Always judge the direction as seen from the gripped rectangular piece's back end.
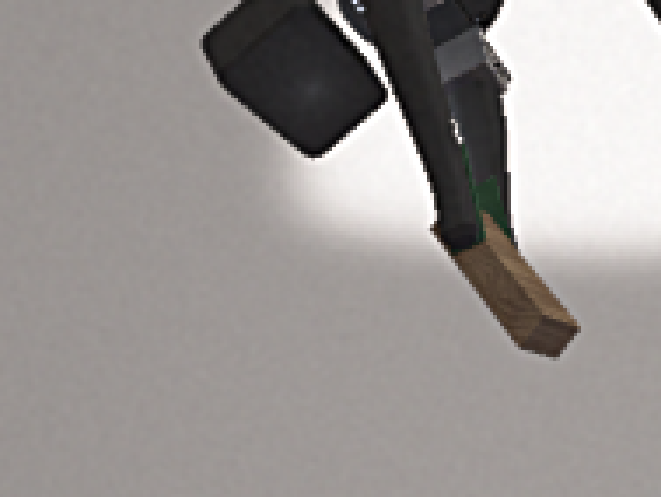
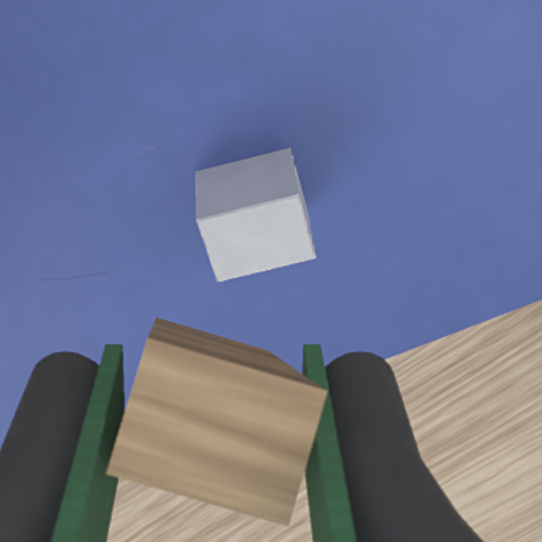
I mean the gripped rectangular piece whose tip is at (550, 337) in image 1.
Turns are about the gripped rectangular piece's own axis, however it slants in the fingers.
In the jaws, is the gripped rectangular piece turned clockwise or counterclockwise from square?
Clockwise
